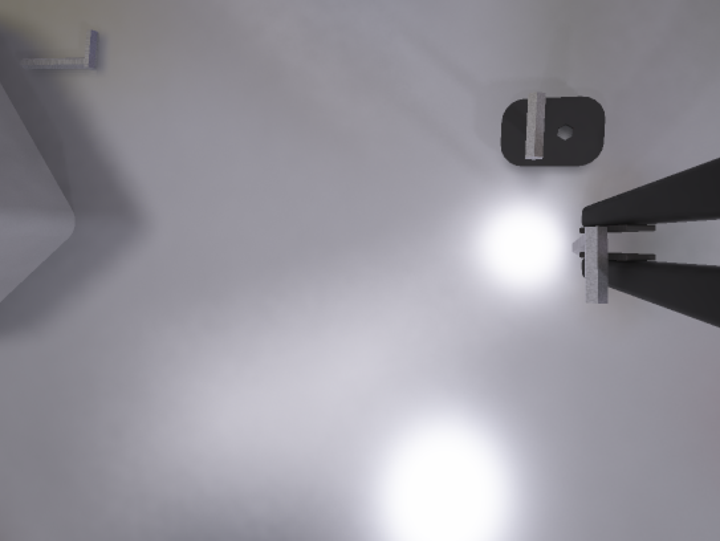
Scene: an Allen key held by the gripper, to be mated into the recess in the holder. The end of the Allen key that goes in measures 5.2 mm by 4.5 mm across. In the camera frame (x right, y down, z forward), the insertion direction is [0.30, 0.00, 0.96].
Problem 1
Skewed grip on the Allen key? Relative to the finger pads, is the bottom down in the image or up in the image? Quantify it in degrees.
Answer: down, 3.5 degrees

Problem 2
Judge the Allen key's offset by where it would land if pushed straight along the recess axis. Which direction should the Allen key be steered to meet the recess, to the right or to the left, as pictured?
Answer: It should be steered to the left.

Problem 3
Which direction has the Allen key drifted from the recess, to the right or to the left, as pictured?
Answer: It has drifted to the right.

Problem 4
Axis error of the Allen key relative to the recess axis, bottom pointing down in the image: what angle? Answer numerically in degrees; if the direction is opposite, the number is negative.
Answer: 3.5

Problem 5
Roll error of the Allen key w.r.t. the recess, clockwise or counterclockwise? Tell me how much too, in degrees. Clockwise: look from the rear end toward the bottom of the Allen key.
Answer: counterclockwise, 2.6 degrees

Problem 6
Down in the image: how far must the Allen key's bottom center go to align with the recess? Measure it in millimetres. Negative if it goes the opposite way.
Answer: -39.1

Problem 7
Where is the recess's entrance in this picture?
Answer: (565, 131)

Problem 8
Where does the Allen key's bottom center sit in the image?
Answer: (579, 247)

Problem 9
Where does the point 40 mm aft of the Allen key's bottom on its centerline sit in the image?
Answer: (594, 239)

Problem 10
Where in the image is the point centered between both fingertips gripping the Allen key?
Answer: (591, 242)

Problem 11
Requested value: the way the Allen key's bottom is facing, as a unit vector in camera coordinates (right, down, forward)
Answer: [0.31, 0.06, 0.95]

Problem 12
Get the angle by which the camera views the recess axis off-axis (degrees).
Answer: 12.7 degrees

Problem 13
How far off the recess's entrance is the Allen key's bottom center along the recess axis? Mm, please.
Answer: Unclear from nearly end-on: roughly 4 to 23 mm. A side view would settle it.

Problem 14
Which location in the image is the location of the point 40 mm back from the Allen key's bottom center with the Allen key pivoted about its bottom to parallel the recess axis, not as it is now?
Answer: (598, 249)

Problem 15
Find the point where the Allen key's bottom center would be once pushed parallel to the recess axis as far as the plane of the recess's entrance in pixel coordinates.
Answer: (575, 247)
